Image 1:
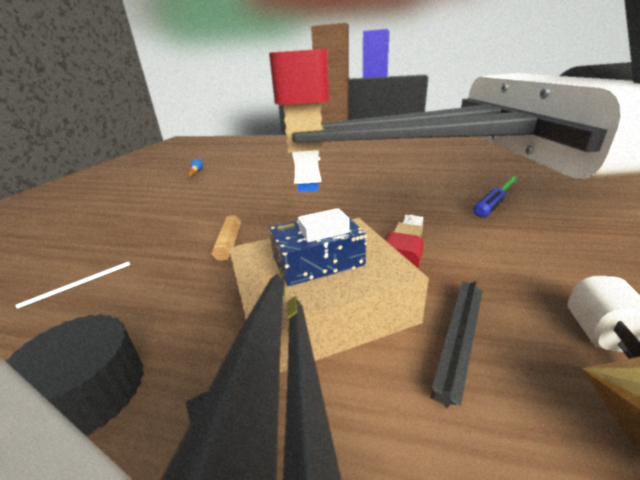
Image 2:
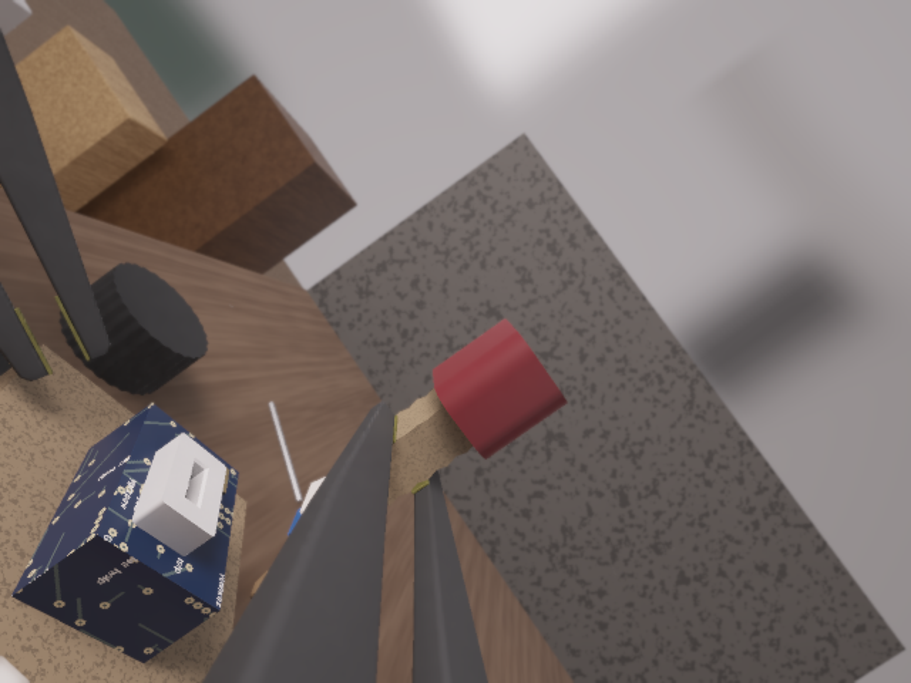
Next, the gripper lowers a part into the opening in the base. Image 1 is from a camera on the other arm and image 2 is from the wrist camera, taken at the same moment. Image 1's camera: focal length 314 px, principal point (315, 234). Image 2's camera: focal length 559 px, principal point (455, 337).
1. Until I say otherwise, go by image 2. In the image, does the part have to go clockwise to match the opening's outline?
No.

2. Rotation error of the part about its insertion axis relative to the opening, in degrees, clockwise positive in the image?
+18

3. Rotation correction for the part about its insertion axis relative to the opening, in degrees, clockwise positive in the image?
-18

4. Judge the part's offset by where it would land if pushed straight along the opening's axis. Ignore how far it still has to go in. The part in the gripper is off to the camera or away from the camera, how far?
Away from the camera, 12.6 mm.

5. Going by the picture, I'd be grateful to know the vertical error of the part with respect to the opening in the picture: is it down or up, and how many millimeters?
Down, 21.9 mm
